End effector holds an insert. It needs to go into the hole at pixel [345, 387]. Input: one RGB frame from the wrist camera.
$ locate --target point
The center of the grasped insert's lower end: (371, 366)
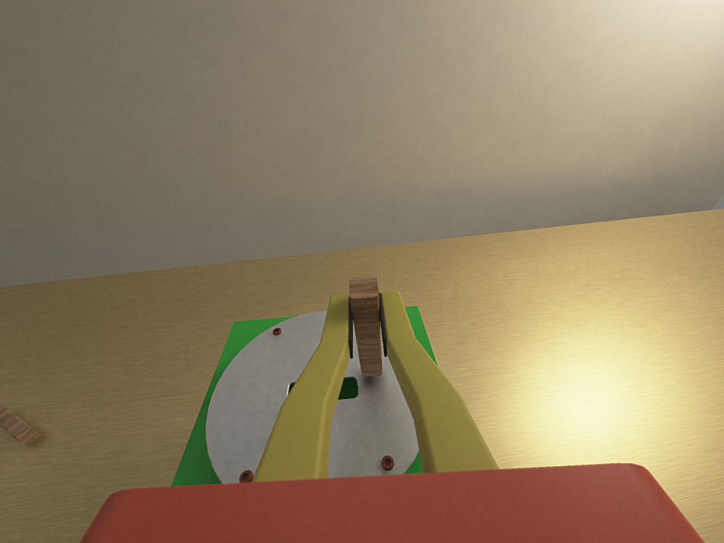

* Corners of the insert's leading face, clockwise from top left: (360, 357), (381, 356), (383, 375), (361, 376)
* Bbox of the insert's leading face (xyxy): [360, 356, 383, 376]
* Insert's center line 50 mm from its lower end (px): (366, 311)
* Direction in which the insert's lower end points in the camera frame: [0.07, 0.72, 0.69]
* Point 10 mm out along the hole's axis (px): (344, 377)
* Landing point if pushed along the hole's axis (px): (371, 371)
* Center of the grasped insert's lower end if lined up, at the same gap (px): (345, 382)
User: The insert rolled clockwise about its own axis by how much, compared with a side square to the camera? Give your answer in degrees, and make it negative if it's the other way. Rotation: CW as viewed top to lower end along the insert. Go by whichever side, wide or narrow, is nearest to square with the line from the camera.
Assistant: 2
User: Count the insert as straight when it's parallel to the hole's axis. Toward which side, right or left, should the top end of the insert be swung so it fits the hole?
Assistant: right
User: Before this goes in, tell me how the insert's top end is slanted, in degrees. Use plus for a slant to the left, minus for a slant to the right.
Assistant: +2°
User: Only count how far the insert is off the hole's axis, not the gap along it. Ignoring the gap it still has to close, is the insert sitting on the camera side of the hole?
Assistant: No
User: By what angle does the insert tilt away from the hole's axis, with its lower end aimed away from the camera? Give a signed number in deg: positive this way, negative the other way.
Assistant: 7
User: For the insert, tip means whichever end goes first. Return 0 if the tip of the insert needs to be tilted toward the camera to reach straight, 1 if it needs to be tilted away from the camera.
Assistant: 0
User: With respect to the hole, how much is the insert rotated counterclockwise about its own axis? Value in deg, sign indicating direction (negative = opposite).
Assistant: -3
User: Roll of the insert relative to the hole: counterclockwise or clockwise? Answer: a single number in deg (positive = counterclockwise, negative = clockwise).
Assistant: -3
